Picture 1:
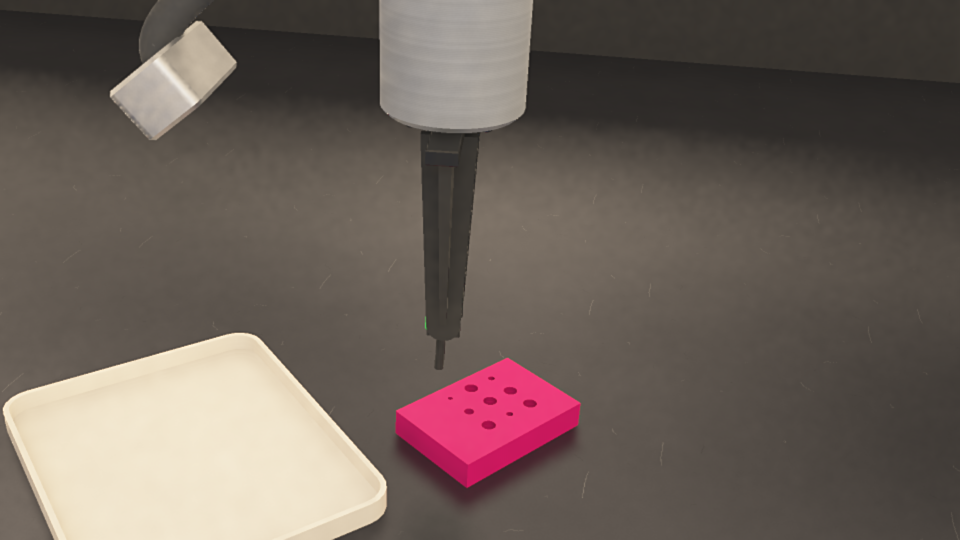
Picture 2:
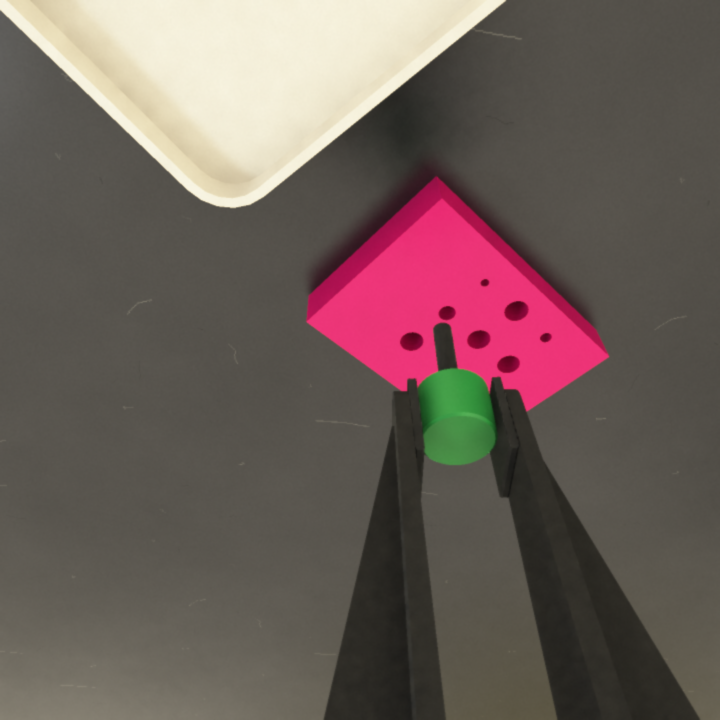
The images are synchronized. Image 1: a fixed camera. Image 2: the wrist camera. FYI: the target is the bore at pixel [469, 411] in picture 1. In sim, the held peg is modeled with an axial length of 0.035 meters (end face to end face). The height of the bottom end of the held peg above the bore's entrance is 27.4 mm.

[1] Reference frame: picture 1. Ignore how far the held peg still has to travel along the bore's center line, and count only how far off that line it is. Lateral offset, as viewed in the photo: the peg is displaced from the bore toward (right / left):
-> Left
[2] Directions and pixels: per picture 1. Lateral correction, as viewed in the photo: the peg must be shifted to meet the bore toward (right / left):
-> Right
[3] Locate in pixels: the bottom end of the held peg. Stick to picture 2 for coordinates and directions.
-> (442, 329)
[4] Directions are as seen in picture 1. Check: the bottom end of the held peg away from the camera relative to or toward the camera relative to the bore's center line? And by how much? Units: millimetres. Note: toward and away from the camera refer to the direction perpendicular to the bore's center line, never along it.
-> toward, 4.6 mm
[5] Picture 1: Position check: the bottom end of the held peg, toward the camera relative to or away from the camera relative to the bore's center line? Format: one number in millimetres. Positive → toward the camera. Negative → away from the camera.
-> 4.6
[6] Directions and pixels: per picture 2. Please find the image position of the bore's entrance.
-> (447, 313)
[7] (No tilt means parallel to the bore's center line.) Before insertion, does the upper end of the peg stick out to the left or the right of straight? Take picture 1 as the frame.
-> right
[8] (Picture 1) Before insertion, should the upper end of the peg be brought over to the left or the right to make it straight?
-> left
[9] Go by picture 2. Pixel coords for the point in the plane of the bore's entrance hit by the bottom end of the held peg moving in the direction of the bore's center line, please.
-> (430, 268)
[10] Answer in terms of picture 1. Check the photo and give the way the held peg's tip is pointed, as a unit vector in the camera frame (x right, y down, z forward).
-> [-0.08, 0.87, 0.48]
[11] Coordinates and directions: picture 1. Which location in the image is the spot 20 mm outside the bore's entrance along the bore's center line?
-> (470, 376)
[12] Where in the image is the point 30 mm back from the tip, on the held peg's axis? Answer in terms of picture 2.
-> (455, 423)
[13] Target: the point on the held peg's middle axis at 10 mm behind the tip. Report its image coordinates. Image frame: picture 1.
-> (440, 349)
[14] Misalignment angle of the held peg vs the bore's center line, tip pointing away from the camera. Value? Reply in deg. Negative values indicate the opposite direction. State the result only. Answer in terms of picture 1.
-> 1
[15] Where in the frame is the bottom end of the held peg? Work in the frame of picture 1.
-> (438, 367)
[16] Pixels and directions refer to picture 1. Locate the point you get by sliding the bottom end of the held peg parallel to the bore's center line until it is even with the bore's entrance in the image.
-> (437, 415)
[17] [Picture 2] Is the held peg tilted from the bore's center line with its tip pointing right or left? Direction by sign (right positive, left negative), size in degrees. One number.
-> 1
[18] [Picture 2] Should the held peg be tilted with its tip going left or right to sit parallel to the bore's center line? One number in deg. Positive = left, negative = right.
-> 1
